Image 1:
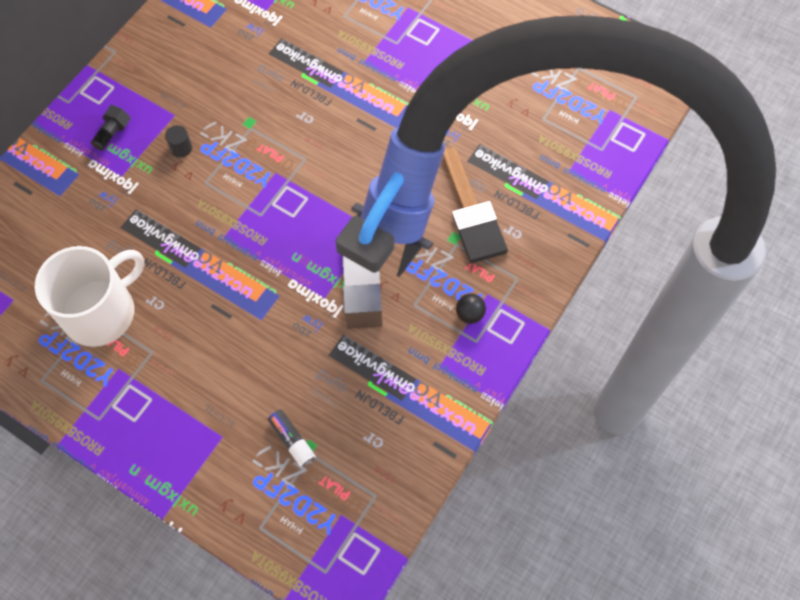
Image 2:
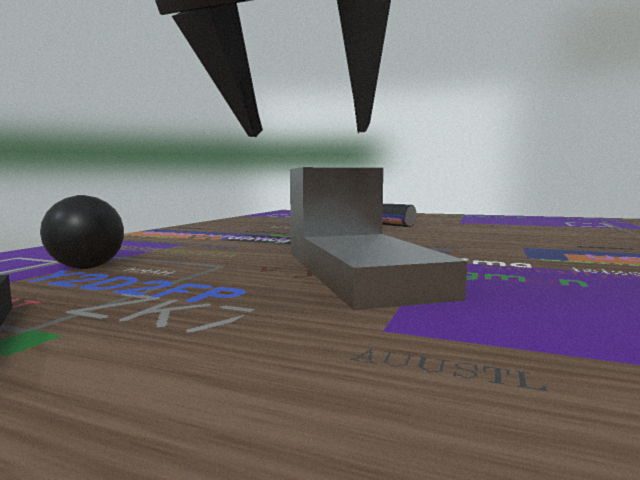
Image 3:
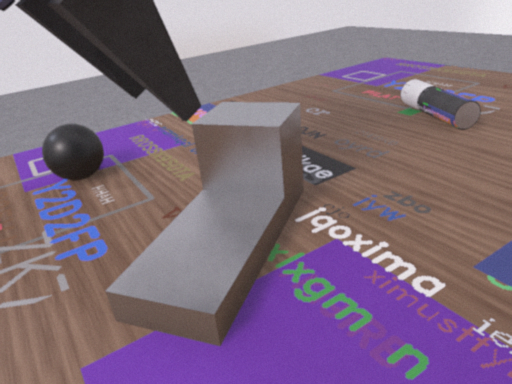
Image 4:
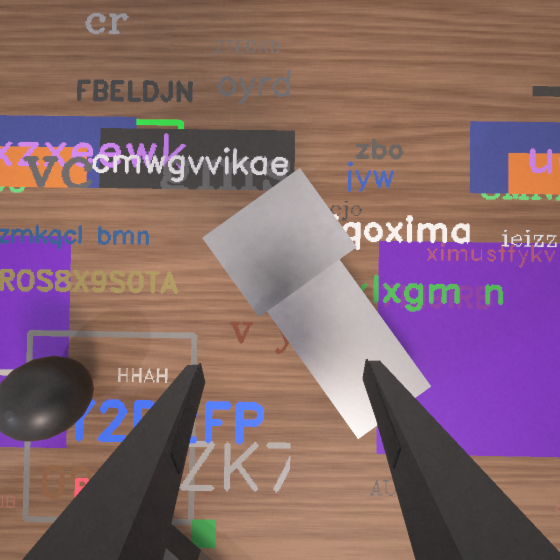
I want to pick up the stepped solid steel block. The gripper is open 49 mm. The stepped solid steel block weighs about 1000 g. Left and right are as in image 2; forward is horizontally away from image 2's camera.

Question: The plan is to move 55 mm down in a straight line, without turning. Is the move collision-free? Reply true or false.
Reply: false
